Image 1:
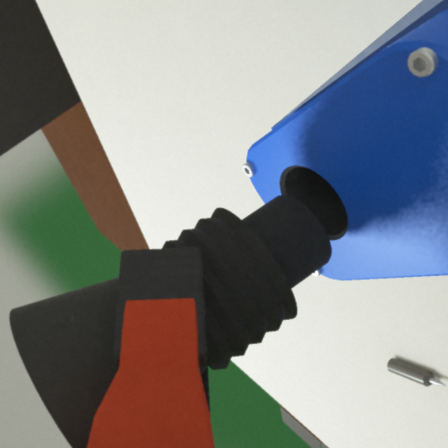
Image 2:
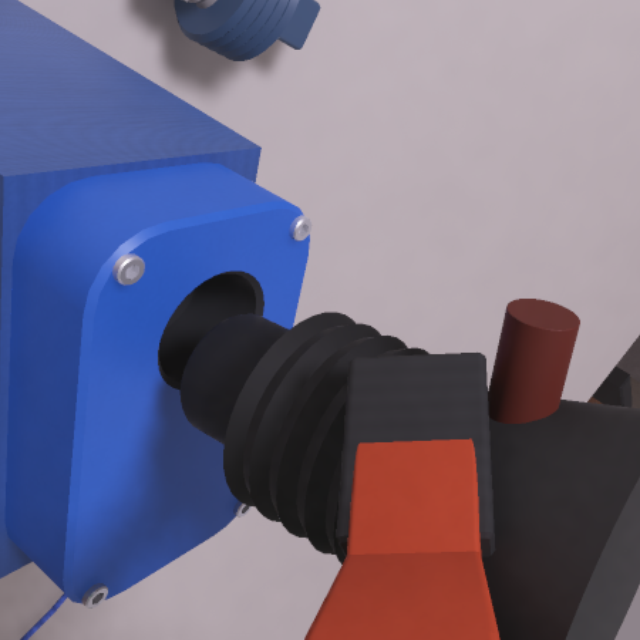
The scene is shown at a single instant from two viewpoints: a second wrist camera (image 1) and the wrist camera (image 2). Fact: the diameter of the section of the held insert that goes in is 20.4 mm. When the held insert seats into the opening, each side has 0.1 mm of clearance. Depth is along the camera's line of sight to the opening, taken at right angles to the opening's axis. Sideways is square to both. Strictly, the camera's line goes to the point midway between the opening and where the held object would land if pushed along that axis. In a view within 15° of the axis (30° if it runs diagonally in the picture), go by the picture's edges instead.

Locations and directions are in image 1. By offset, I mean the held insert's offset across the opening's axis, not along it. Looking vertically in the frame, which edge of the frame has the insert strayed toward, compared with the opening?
The bottom edge
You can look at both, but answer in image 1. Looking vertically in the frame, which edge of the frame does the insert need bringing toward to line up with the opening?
The top edge
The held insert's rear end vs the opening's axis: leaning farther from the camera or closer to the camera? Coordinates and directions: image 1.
farther
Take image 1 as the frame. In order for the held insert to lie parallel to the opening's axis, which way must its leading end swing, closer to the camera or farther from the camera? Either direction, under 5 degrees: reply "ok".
farther
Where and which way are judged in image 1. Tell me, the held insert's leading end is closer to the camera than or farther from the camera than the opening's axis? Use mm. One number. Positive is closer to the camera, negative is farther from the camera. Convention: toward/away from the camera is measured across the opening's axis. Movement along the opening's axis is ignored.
1.8
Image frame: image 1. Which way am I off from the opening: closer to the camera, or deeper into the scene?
Closer to the camera.
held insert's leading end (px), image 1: (303, 228)
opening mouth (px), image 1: (311, 203)
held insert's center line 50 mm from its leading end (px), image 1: (134, 344)
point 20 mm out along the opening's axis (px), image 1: (254, 245)
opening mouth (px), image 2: (214, 331)
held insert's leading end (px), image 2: (227, 370)
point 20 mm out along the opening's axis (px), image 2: (300, 390)
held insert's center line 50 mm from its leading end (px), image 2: (494, 512)
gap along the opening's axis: 7.4 mm
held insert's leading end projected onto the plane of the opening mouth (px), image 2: (197, 348)
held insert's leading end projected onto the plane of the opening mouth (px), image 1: (323, 212)
